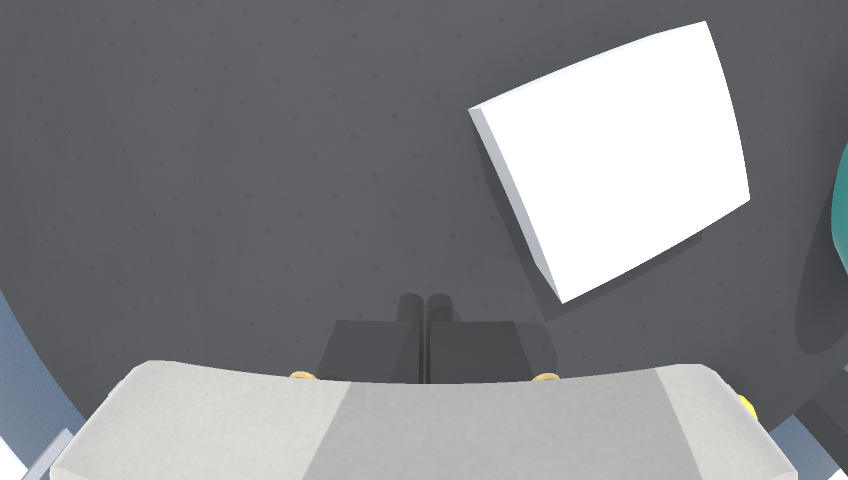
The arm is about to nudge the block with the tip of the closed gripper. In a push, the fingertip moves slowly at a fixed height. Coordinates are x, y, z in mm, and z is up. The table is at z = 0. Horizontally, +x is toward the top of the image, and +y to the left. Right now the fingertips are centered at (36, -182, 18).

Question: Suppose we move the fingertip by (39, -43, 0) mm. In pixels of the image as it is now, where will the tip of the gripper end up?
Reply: (599, 177)

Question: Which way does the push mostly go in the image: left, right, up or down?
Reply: right

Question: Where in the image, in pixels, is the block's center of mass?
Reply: (621, 151)

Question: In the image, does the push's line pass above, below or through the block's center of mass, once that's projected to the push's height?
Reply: Through it

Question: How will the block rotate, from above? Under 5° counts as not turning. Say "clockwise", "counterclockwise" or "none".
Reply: none

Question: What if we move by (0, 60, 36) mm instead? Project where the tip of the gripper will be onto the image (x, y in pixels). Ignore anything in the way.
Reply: (158, 384)
